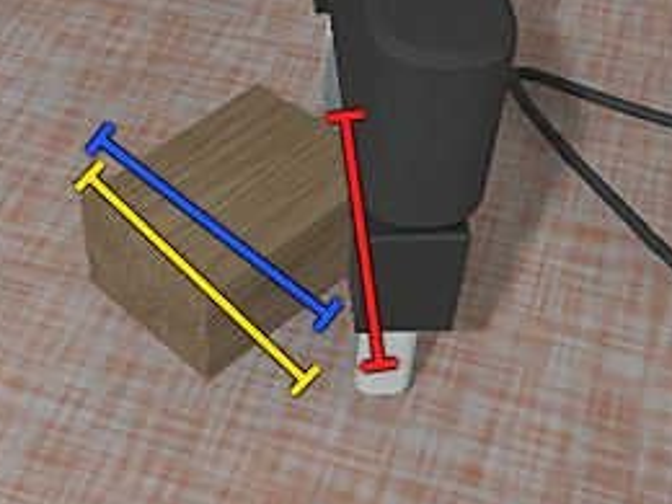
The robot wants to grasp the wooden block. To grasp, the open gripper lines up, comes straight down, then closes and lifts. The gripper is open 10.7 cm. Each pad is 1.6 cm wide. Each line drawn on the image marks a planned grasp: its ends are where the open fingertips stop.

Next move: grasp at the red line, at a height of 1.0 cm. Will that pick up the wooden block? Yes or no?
No
